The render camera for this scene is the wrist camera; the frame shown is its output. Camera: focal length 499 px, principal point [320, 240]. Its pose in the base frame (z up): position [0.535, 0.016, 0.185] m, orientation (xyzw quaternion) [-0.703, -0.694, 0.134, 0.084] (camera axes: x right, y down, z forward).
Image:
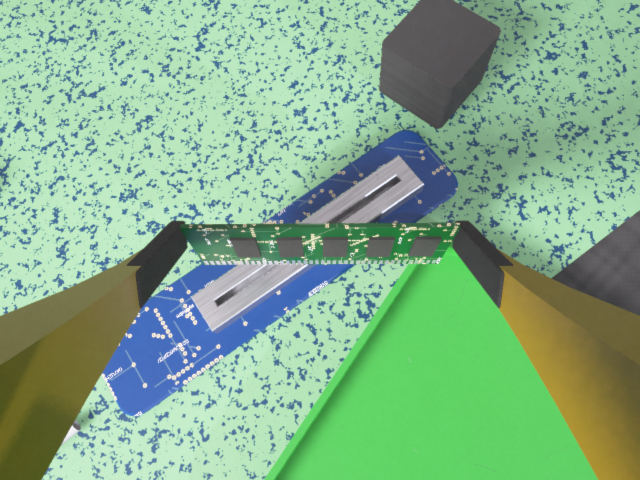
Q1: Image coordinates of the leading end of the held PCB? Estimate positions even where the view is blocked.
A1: [320, 262]

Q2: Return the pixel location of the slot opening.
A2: [309, 239]

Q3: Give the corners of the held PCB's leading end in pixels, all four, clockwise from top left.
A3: [209, 260], [432, 259], [433, 264], [209, 264]

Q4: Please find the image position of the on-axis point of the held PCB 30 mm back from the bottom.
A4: [319, 227]

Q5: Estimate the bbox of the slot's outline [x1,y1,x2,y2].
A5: [216, 176, 398, 305]

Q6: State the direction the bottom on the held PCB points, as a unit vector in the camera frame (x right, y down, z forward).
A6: [0.01, 0.38, 0.92]

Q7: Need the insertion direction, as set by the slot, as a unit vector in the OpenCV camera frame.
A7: [0.07, 0.30, 0.95]

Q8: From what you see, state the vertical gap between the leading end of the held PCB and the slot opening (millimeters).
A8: 8 mm

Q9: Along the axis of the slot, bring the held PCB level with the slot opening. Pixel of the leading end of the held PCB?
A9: [322, 268]

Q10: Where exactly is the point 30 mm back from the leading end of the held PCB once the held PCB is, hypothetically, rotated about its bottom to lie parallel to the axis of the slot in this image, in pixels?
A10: [313, 235]

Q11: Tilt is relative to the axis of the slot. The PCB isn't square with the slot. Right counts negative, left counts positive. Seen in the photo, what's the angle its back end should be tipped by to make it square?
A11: 4°

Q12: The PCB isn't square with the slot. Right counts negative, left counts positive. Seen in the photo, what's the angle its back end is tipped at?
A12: -4°

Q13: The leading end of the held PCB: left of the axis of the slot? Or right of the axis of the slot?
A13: Right

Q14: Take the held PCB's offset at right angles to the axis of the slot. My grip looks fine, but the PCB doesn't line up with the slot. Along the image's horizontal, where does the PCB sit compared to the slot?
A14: To the right of it.

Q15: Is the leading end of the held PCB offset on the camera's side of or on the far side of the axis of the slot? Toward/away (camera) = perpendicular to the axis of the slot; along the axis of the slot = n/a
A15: Camera's side

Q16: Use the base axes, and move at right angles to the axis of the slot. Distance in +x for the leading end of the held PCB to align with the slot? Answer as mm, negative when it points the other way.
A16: -11

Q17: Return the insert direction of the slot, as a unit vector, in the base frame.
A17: [0.00, 0.00, -1.00]

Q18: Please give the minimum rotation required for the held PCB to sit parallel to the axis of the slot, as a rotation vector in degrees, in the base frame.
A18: [3, 5, 0]

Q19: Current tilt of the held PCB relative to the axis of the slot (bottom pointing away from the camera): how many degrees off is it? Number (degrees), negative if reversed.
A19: -4

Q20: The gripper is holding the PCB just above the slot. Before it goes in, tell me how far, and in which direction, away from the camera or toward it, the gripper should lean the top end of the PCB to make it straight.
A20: 4 degrees, toward the camera

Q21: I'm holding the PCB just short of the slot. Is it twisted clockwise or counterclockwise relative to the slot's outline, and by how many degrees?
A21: Clockwise, 35 degrees.
